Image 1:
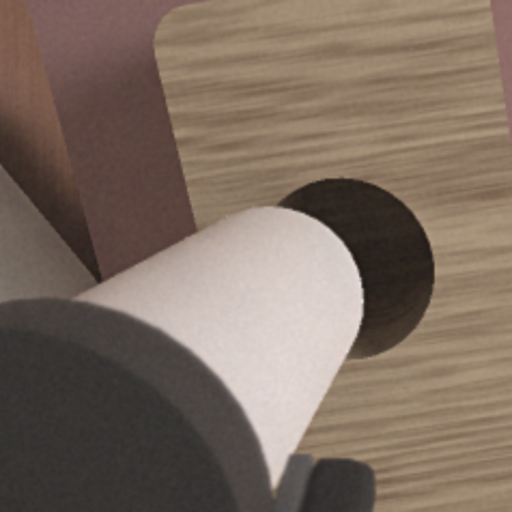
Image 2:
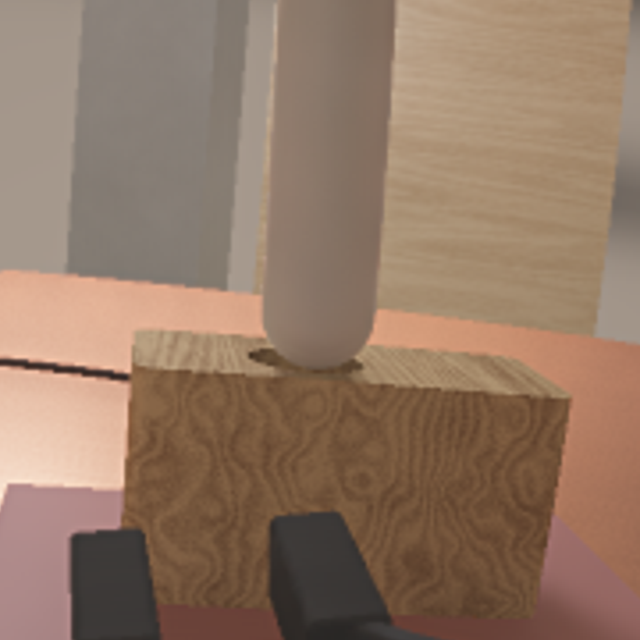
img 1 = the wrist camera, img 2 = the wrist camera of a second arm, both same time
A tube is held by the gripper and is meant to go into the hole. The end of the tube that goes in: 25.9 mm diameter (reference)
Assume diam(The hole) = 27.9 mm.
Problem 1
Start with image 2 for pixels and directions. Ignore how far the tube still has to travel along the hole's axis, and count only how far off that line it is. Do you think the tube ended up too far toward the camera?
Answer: Yes

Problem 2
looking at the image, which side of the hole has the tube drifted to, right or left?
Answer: right

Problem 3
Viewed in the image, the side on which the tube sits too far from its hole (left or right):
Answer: Right
